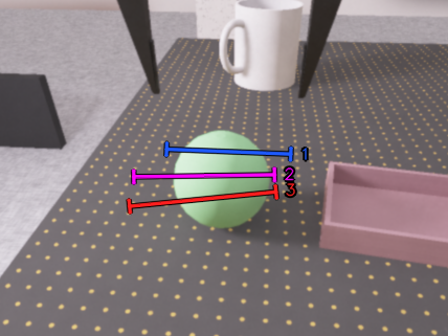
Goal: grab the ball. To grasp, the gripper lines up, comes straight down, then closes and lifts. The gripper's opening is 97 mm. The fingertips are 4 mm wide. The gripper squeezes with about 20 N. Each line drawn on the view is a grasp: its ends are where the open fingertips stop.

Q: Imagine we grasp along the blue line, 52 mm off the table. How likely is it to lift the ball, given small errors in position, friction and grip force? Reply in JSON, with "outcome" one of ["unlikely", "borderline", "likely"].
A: {"outcome": "unlikely"}
